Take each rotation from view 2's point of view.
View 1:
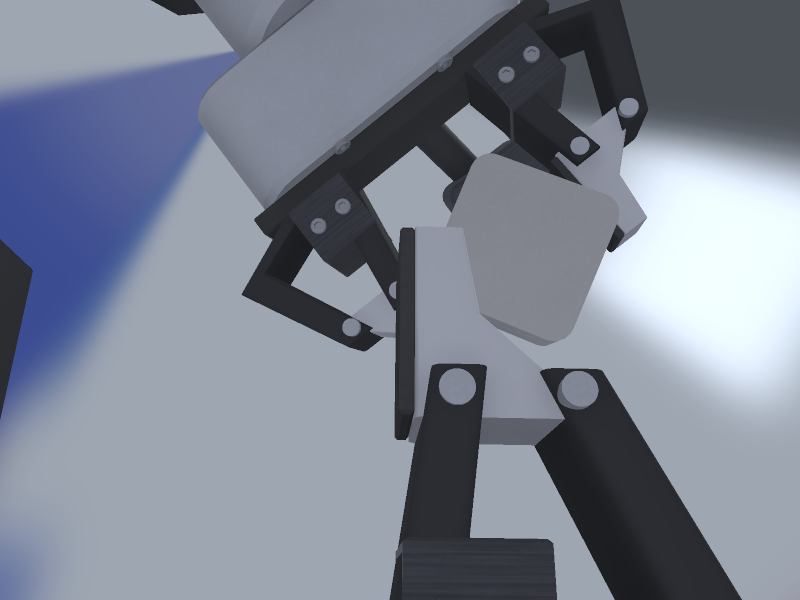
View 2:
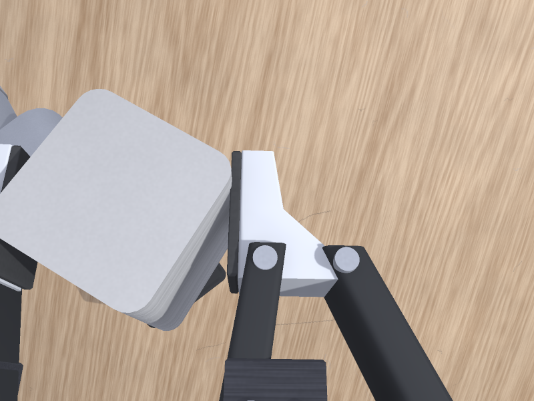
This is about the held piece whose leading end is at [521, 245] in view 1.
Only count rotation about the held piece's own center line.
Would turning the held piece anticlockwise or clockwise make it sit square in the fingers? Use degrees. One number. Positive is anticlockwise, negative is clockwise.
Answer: 29.2
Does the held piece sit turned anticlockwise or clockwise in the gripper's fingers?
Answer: Clockwise
